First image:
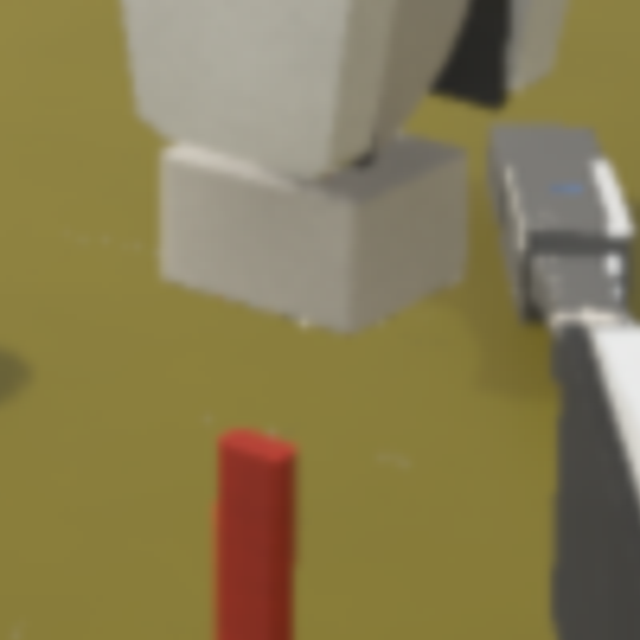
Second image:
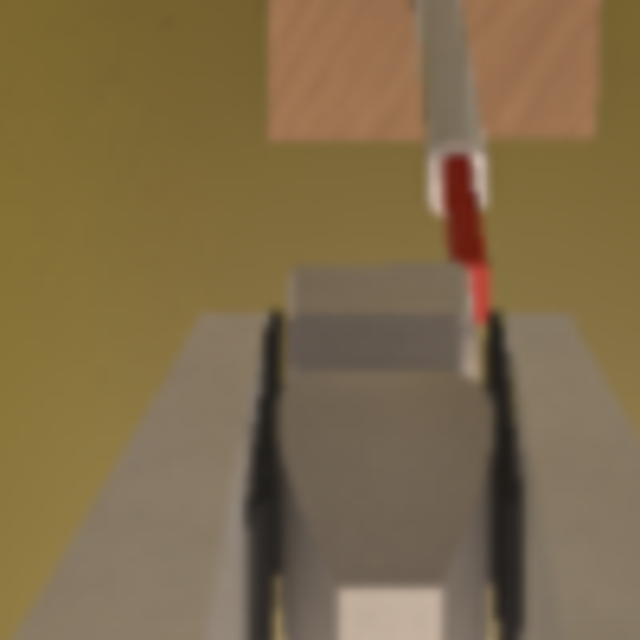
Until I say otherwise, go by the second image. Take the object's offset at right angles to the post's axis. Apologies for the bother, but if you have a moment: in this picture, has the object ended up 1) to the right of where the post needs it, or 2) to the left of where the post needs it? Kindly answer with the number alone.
2

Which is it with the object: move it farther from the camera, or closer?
Move it closer to the camera, 0.8 mm.

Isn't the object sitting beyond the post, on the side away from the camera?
Yes

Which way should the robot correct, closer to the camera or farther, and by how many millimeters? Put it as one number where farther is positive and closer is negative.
-0.8 mm
